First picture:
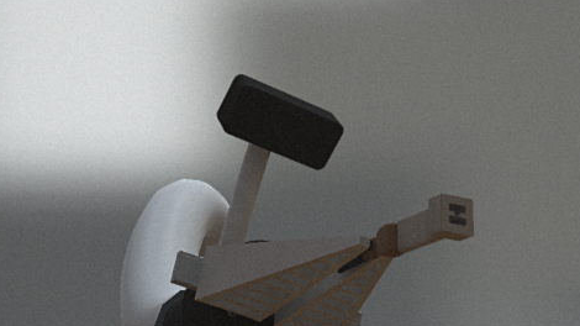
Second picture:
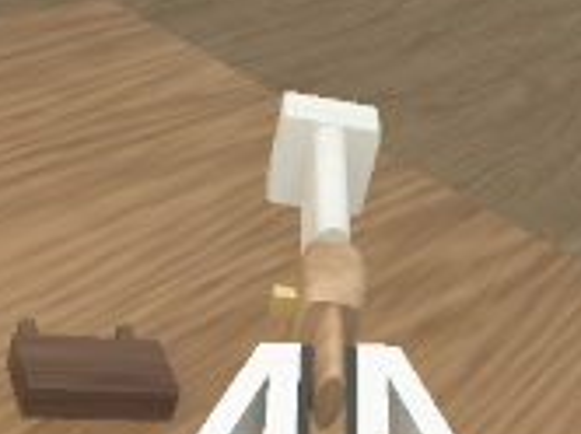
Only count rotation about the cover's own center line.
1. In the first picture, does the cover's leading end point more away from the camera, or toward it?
toward
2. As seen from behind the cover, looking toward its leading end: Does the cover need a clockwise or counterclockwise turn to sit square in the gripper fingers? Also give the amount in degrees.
11° counterclockwise
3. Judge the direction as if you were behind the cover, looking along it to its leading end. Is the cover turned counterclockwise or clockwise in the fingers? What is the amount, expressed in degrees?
11° clockwise
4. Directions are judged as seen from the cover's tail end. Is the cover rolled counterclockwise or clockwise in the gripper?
clockwise
